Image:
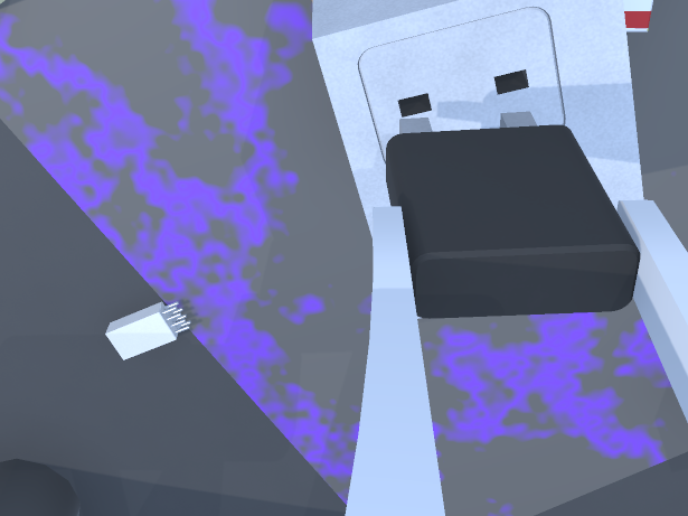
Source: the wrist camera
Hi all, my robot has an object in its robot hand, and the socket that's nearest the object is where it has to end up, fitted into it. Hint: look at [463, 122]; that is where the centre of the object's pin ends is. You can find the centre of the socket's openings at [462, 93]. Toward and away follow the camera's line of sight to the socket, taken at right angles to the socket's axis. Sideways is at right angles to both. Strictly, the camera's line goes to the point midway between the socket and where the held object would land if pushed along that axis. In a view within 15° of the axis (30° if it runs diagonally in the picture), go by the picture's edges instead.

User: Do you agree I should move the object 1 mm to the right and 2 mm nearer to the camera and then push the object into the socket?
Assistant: No. Swing the object's tail end 2.3° to the left, pivoting on its tip. Roll it 13.1° anticlockwise, as seen from its tail end. Then make that move, and push it straight in.
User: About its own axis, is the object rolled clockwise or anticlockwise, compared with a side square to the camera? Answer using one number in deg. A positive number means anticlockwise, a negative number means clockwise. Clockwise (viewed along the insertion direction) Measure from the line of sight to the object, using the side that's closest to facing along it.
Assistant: -19.6
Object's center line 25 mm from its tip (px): [486, 184]
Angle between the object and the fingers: 2.4°
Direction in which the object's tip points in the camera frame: [0.04, -0.54, 0.84]
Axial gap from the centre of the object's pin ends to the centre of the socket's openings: 9 mm
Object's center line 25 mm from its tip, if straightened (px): [481, 184]
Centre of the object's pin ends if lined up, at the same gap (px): [468, 114]
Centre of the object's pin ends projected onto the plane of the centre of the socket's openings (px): [457, 101]
